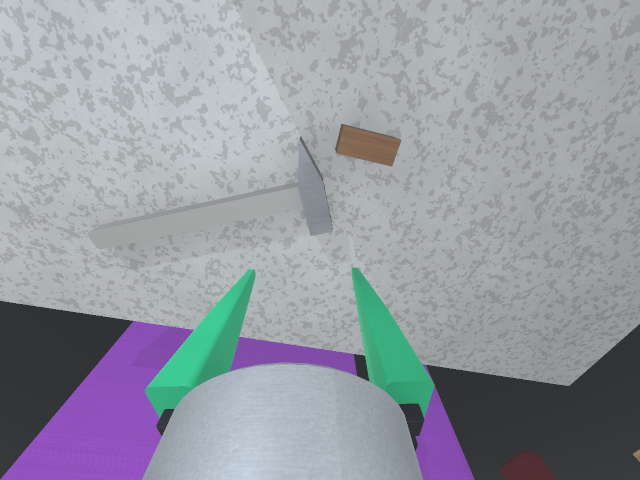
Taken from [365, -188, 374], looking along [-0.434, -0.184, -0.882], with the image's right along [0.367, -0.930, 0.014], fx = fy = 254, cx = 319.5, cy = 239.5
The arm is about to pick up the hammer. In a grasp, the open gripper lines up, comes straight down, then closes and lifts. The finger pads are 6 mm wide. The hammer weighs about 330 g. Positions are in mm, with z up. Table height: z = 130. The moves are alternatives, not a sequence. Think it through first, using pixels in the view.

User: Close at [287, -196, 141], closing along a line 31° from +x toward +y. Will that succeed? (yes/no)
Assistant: Open fingertips: [287, 161] and [300, 224]
Their height above the table: 11 mm
Way in: clear.
The fingers overlap it by 6 mm from their tips.
Width at the pads: 20 mm
Once gripped, the pads press on it head-on.
Weight: about 330 g
Center of mass: [296, 198], 2 mm horizontally from the middle of where it's gripped
The pads can hold that.
Answer: yes

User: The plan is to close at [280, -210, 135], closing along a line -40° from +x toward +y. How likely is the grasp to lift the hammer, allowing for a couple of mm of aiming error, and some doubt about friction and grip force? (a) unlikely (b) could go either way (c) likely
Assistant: Open fingertips: [279, 218] and [334, 189]
Their height above the table: 5 mm
Way in: clear.
The fingers overlap it by 17 mm from their tips.
Width at the pads: 26 mm
Once gripped, the pads press on it about 15° from head-on.
Weight: about 330 g
Center of mass: [296, 198], 16 mm horizontally from the middle of where it's gripped
The pads can hold that.
Answer: c

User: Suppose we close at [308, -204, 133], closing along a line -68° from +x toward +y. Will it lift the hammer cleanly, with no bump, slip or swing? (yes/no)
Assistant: Open fingertips: [277, 175] and [343, 174]
Their height above the table: 3 mm
Way in: clear.
The fingers overlap it by 20 mm from their tips.
Width at the pads: 22 mm
Once gripped, the pads press on it about 10° from head-on.
Weight: about 330 g
Center of mass: [296, 198], 25 mm horizontally from the middle of where it's gripped
The pads can hold that.
Answer: yes
